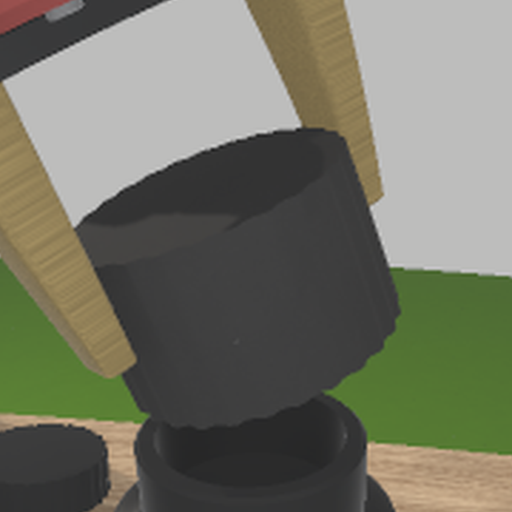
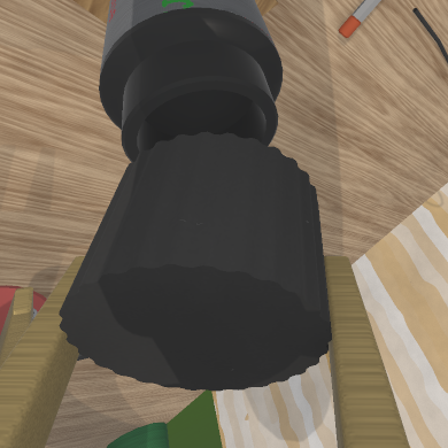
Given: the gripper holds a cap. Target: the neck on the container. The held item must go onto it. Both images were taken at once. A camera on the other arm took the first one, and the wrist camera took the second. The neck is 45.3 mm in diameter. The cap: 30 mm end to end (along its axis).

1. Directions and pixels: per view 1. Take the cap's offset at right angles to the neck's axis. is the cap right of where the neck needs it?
yes
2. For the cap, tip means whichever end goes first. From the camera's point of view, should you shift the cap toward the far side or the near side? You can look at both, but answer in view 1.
The far side
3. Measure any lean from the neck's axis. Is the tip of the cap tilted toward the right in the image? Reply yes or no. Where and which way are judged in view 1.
yes
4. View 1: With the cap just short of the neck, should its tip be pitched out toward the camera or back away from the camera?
Out toward the camera
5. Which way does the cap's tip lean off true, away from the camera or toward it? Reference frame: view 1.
Away
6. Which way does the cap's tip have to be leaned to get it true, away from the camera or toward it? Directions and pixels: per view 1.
Toward
